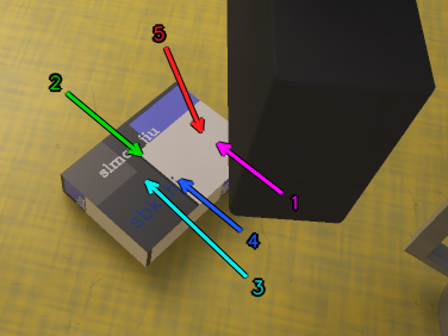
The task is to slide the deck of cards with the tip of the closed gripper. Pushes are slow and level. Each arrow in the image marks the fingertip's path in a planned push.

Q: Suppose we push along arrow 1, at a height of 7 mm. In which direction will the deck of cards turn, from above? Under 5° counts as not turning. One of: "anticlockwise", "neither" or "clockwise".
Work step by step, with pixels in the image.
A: The push goes from (281, 192) to (219, 144).
In the image, it goes mostly left.
The center of mass is at (161, 169).
The push's line passes above the center of mass.
Pushing left, above the center of mass, turns it counterclockwise.
Answer: anticlockwise
